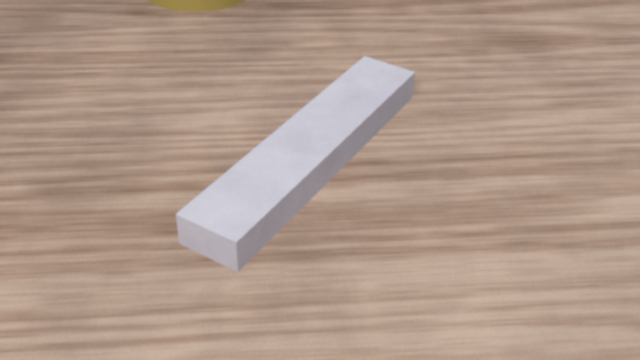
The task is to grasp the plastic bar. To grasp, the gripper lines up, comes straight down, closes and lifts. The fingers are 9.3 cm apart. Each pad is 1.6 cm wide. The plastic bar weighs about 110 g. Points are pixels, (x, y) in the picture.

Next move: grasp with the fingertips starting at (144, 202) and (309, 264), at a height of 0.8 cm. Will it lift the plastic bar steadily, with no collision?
Yes.
